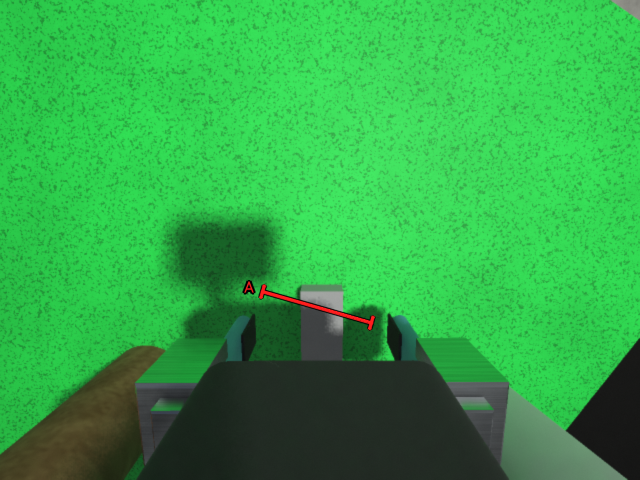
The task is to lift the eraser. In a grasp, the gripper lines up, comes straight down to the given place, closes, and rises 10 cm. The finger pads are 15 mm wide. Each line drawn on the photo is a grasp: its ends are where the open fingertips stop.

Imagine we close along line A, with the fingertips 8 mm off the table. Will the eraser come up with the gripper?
Yes
